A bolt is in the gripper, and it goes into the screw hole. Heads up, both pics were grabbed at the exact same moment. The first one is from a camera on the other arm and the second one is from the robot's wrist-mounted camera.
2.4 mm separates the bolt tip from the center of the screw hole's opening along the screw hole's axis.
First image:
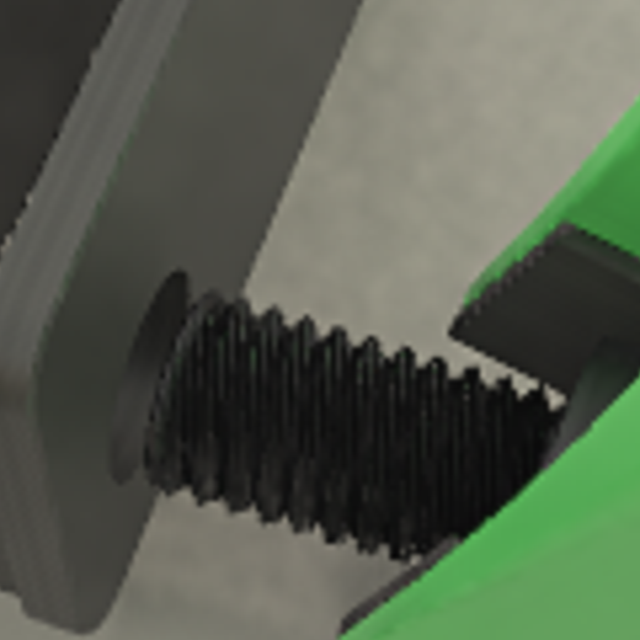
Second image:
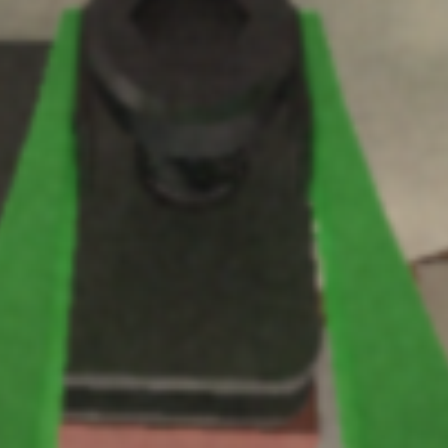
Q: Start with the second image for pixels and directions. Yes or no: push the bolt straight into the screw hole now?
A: Yes. It's lined up and straight, so push it straight in.
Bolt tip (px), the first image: [180, 387]
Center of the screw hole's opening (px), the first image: [150, 376]
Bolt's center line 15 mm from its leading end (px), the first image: [371, 445]
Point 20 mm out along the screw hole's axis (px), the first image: [405, 453]
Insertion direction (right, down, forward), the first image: [-0.94, -0.25, 0.24]
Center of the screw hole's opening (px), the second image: [191, 153]
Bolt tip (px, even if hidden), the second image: [191, 146]
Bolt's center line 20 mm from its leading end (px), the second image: [190, 88]
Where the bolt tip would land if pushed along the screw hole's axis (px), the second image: [192, 152]
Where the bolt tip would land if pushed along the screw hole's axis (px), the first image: [150, 378]
